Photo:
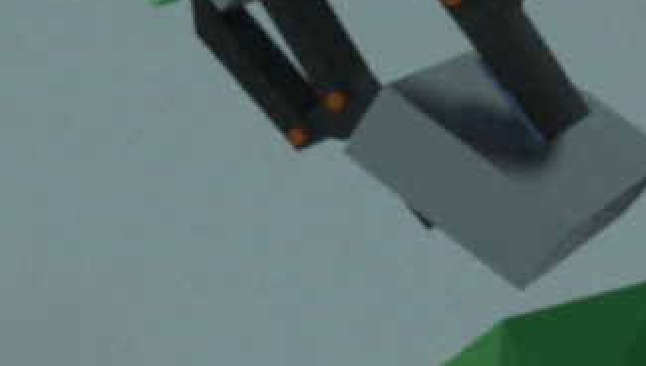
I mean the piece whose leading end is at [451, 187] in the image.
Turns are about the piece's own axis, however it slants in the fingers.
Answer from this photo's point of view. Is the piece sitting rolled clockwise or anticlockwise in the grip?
anticlockwise
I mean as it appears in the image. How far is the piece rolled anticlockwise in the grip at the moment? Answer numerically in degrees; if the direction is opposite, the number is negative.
16
